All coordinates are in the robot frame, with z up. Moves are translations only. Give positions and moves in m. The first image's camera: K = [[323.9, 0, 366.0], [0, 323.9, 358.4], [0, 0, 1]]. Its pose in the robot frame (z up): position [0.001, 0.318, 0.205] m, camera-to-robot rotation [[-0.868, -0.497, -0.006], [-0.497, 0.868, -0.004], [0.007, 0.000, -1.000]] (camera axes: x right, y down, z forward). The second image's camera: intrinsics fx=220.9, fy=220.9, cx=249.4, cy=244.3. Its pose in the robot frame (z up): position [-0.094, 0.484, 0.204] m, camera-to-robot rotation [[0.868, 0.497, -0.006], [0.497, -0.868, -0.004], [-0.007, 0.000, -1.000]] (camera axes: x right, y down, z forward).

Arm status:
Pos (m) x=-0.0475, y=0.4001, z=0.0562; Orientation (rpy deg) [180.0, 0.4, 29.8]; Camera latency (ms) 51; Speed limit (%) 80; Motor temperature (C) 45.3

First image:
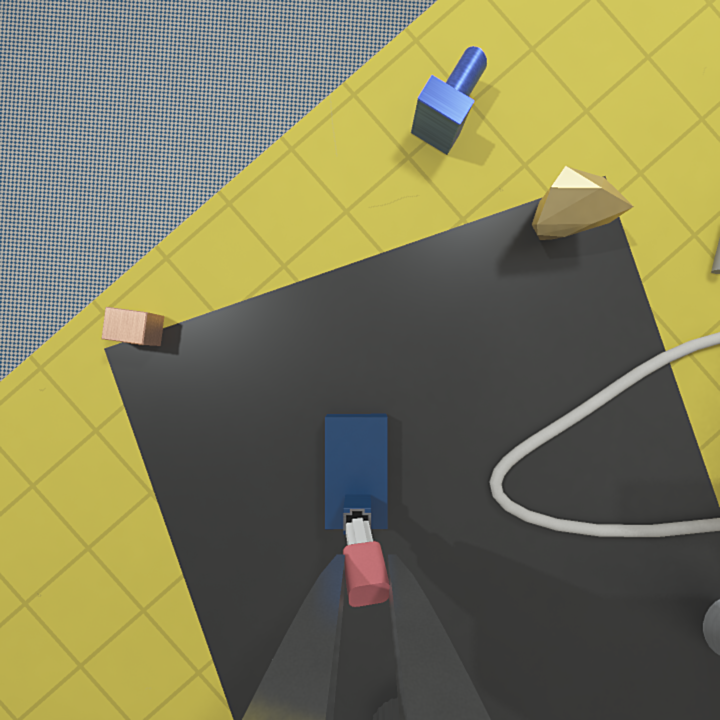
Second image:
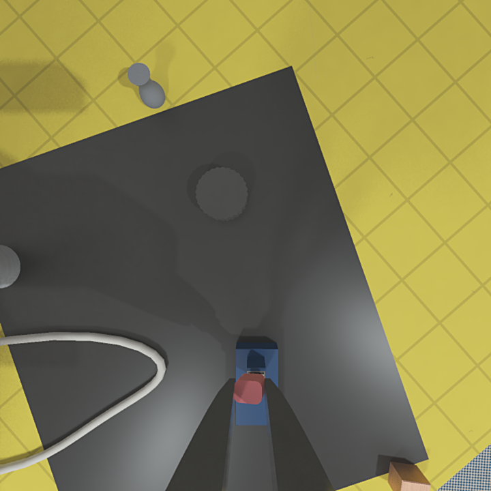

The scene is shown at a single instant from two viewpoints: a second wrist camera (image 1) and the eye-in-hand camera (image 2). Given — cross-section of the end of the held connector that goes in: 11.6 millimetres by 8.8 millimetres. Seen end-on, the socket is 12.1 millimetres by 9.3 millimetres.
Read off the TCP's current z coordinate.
0.0562
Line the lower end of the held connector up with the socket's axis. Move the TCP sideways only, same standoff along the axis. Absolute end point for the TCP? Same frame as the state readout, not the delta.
x=-0.0471, y=0.3994, z=0.0562
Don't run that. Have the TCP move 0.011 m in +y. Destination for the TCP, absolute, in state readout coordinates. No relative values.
x=-0.0475, y=0.4111, z=0.0562
